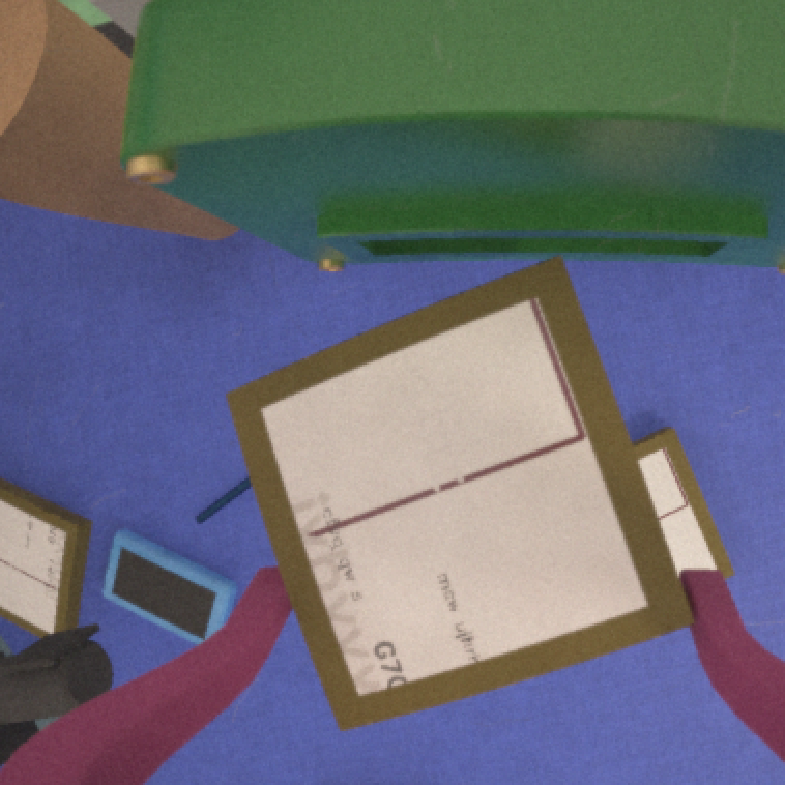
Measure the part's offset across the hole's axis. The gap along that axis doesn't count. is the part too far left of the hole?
yes
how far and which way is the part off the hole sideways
24.2 mm left
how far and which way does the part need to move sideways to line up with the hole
24.2 mm right
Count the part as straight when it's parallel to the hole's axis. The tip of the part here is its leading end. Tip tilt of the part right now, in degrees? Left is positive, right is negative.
+19°
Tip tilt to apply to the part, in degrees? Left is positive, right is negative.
-19°
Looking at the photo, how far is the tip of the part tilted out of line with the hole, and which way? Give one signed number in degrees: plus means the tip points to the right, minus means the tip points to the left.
-19°
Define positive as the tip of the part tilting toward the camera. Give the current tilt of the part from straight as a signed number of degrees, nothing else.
-11
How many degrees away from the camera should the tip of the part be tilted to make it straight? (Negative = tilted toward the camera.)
-11°
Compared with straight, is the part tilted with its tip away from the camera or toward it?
It's tilted with its tip away from the camera.
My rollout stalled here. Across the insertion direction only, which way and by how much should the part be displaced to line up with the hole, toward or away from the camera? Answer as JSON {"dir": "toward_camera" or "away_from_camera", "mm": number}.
{"dir": "away_from_camera", "mm": 6.5}
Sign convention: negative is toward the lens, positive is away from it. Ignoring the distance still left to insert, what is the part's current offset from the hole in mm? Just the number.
-6.5
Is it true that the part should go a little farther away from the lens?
Yes
